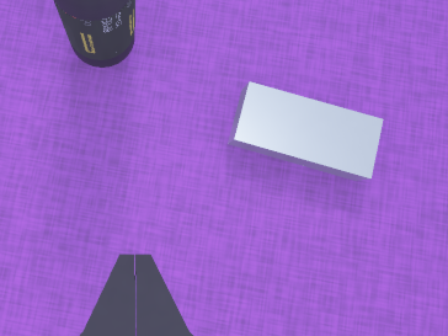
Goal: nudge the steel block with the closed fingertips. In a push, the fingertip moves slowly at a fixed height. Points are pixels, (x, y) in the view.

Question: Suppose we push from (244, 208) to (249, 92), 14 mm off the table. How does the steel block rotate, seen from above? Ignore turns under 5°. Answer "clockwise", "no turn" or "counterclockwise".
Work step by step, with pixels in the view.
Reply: In the view, it goes mostly up.
The center of mass is at (303, 132).
The push's line passes left of the center of mass.
Pushing up, left of the center of mass, turns it clockwise.
Answer: clockwise
